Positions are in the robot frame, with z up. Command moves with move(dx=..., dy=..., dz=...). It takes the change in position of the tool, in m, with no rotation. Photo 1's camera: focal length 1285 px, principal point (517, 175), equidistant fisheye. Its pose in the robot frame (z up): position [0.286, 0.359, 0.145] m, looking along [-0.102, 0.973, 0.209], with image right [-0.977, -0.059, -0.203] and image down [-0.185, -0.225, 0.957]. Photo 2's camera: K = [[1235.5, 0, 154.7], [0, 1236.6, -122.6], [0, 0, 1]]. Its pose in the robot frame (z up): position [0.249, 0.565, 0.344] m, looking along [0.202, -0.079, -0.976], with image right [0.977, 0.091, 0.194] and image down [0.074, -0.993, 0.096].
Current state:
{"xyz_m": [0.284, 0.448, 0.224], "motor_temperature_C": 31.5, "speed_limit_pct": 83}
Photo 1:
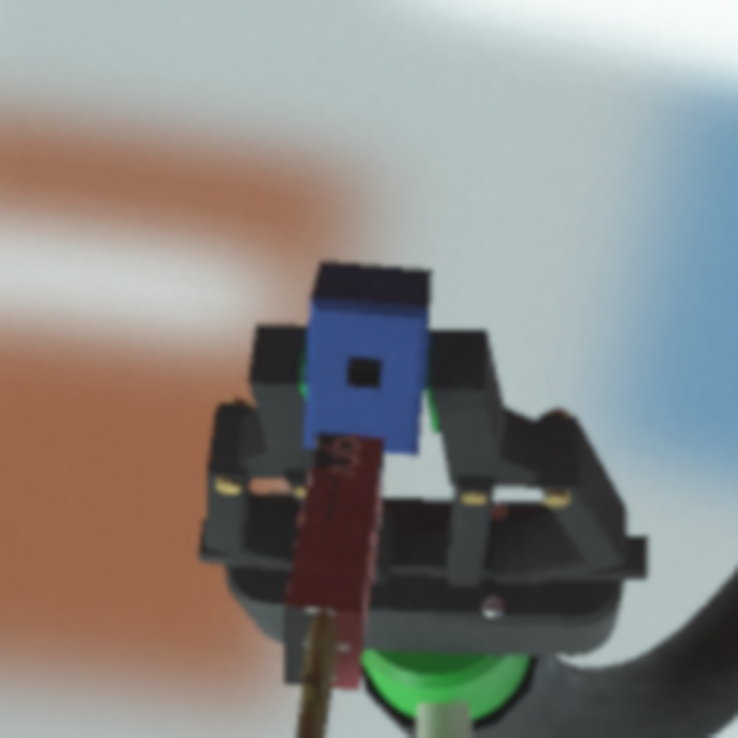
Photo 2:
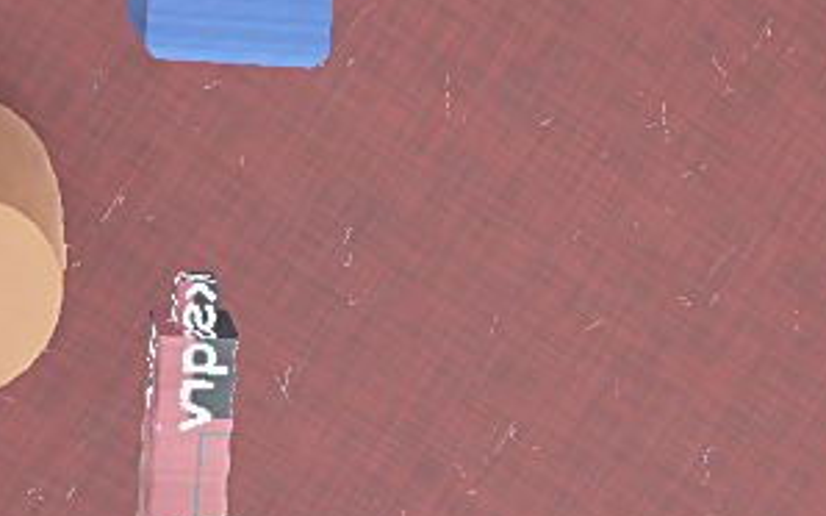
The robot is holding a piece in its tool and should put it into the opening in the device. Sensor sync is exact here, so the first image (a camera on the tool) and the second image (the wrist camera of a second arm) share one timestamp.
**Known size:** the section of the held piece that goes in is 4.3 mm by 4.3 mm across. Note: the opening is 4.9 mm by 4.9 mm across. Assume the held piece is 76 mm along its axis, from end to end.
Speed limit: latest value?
83%
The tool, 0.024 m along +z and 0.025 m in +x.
move(dx=0.025, dy=0.000, dz=0.024)
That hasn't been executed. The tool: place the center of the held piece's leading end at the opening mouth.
move(dx=0.000, dy=0.026, dz=0.000)
